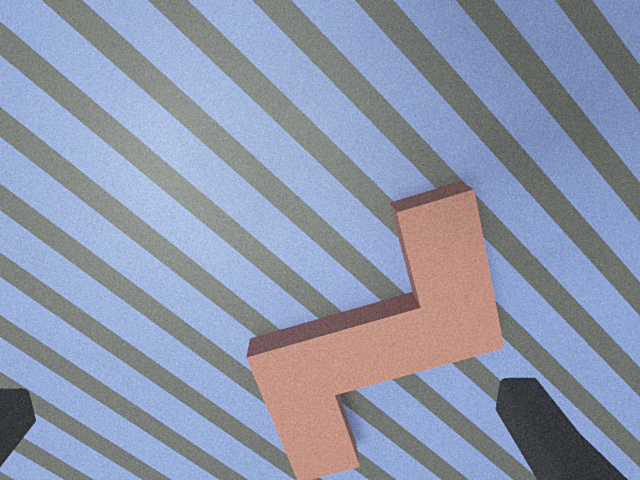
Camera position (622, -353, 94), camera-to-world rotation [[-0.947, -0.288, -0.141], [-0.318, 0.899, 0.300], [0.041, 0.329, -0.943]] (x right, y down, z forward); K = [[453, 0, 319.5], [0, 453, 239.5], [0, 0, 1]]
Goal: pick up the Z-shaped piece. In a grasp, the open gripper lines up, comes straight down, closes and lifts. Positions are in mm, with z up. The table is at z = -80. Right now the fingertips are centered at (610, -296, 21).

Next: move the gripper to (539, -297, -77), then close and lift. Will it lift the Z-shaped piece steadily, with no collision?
Yes.
